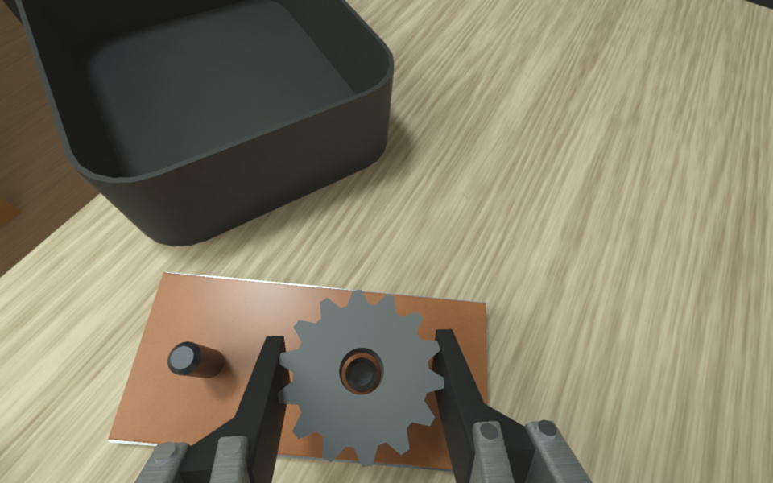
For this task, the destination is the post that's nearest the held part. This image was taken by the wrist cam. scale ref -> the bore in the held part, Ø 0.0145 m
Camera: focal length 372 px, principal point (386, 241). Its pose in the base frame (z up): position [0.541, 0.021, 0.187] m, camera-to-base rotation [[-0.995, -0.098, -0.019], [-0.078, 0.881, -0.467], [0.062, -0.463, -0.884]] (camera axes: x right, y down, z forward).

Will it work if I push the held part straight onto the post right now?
Yes. It's lined up and straight, so push it straight on.
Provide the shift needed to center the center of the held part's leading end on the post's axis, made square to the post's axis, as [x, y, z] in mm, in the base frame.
[0.2, 0.0, 0.0]
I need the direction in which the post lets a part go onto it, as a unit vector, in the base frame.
[0.00, -0.09, -1.00]
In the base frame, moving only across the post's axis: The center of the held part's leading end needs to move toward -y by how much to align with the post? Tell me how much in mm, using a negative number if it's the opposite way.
0
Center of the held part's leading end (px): (361, 373)
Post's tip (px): (361, 373)
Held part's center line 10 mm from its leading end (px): (361, 372)
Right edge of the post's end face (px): (372, 373)
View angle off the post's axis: 3.1°
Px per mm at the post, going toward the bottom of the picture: 2.9
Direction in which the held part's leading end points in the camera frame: [-0.06, 0.38, 0.92]
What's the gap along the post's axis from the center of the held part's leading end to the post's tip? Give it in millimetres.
Hard to tell from nearly end-on: about 0 to 6 mm. A look from the side would settle it.
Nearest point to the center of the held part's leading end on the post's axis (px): (361, 373)
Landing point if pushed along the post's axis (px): (361, 374)
